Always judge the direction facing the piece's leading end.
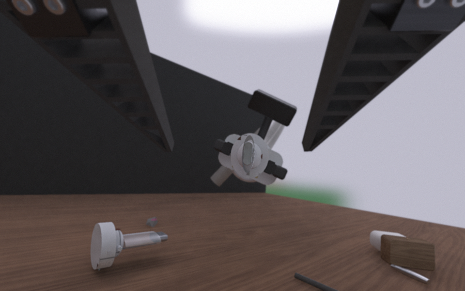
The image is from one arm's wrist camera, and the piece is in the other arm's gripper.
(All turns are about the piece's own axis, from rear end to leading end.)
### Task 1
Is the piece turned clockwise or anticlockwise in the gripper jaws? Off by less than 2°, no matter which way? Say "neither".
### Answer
anticlockwise
